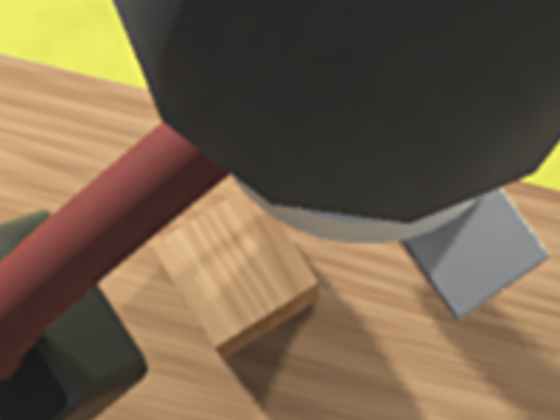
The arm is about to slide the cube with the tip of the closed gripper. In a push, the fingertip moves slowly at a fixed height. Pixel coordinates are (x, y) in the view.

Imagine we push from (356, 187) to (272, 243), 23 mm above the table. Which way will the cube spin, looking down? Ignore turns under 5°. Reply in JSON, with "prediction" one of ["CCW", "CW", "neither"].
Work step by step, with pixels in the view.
In the view, it goes mostly left.
The center of mass is at (237, 273). Projected to the push's height, it's at (235, 267).
The push's line passes through the center of mass.
Pushing left, through the center of mass, slides it with almost no turn.
Answer: {"prediction": "neither"}
